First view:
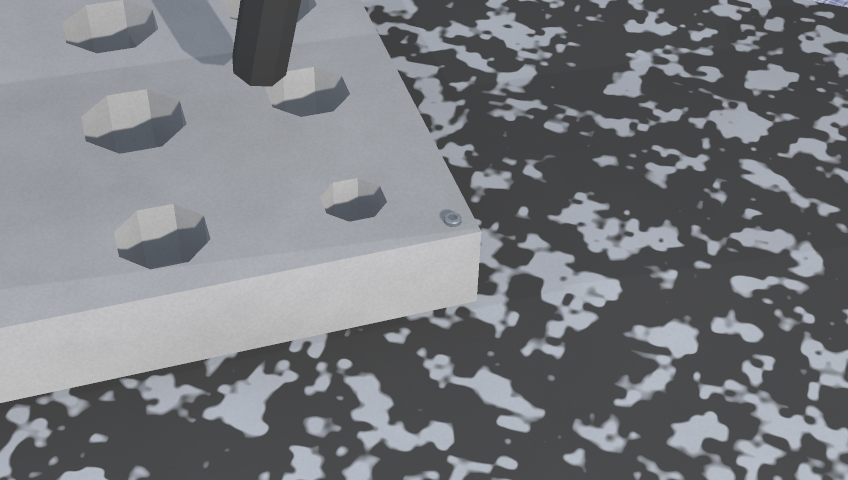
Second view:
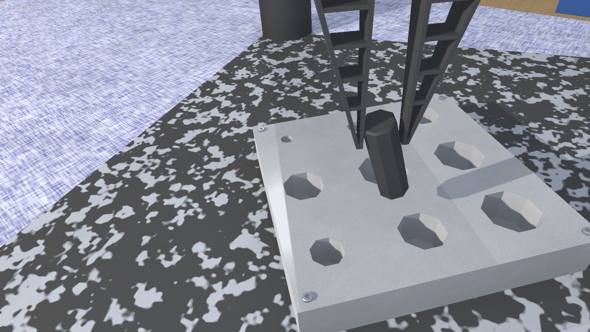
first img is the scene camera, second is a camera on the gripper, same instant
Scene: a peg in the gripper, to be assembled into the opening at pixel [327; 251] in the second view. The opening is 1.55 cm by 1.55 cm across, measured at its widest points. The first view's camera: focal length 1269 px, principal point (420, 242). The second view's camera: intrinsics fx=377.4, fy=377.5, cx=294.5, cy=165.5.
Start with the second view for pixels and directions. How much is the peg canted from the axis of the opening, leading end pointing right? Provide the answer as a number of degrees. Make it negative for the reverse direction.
13
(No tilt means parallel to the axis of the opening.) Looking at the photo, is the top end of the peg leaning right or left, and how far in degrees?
Left, 13°
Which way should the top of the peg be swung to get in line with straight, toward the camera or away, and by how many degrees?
Away from the camera, 13°
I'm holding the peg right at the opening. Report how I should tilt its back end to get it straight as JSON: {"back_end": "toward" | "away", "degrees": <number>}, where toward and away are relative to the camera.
{"back_end": "away", "degrees": 13}
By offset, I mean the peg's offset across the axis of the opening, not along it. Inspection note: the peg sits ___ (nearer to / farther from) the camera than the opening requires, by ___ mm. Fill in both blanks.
Farther from, 28 mm
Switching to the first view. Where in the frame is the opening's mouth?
(353, 199)
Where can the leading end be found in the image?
(258, 67)
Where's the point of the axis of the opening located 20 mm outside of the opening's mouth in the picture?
(352, 135)
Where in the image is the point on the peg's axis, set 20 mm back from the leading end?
(268, 14)
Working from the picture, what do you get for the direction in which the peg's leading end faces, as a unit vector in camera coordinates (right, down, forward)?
[-0.22, 0.53, 0.82]
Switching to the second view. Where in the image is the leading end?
(393, 187)
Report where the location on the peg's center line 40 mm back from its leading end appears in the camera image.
(380, 131)
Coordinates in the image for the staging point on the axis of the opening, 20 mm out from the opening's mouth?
(326, 222)
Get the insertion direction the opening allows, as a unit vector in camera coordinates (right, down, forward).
[0.07, 0.77, 0.63]
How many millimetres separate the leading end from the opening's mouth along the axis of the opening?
17 mm
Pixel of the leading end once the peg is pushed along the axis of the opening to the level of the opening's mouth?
(389, 213)
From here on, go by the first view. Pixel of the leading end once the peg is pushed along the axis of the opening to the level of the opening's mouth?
(263, 121)
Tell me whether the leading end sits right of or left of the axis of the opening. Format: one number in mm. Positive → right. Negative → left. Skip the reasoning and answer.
-22
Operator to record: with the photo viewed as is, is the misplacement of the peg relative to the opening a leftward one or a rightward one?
Leftward
